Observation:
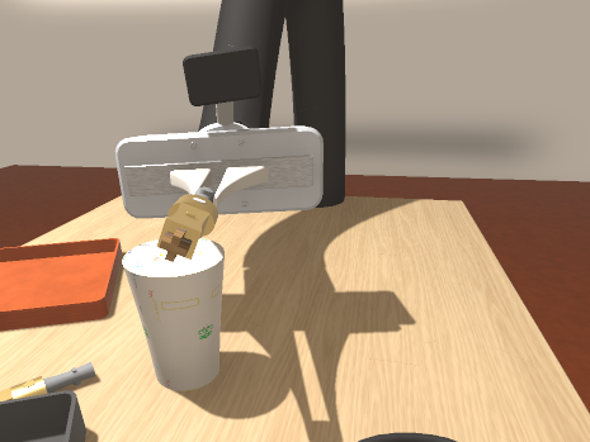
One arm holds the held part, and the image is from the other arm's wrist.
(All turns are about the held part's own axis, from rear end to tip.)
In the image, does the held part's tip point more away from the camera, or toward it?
toward

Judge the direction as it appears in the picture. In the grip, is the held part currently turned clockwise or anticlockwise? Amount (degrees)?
25 degrees clockwise

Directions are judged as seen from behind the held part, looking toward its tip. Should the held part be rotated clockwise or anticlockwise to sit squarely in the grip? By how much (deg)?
25 degrees clockwise

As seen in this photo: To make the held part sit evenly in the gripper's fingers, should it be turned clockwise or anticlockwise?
anticlockwise
